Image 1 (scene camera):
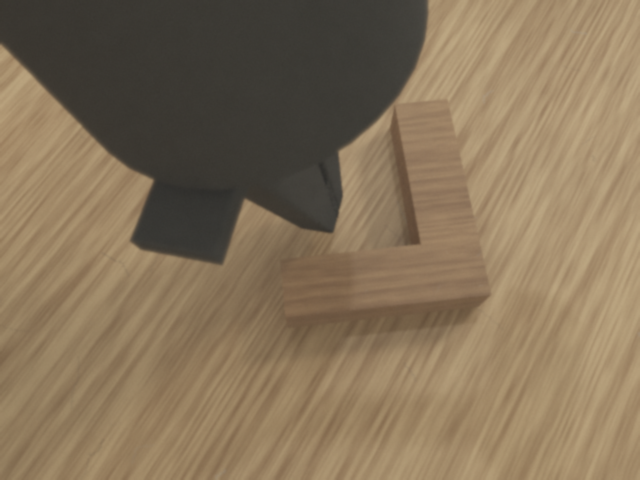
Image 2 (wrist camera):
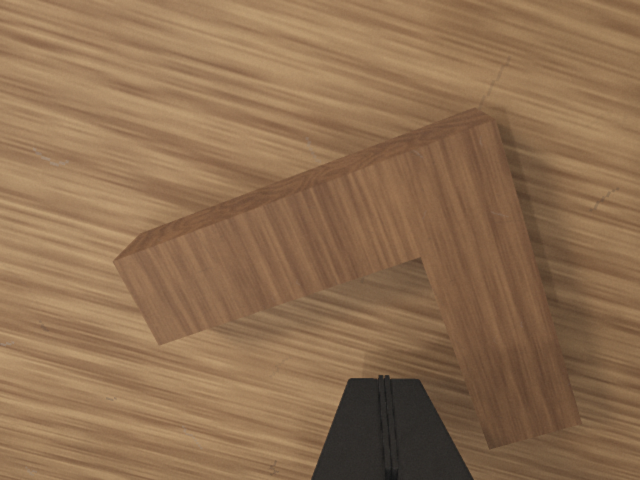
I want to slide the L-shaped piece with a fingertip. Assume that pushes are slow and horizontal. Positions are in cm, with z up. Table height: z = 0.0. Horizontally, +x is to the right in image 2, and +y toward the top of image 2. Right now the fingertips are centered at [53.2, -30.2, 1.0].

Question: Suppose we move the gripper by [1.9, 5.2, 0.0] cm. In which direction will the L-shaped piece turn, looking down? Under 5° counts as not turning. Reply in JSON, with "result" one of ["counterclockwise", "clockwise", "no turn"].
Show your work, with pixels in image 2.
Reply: The push goes from [382, 394] to [483, 185].
In image 2, it goes mostly up.
The center of mass is at [386, 266].
The push's line passes right of the center of mass.
Pushing up, right of the center of mass, turns it counterclockwise.
Answer: {"result": "counterclockwise"}

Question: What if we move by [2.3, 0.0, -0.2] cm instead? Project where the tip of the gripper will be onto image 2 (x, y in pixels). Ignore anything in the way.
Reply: [476, 391]

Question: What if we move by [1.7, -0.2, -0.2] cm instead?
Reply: [453, 400]

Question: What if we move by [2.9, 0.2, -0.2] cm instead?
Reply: [502, 386]

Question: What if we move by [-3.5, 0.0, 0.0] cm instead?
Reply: [238, 390]
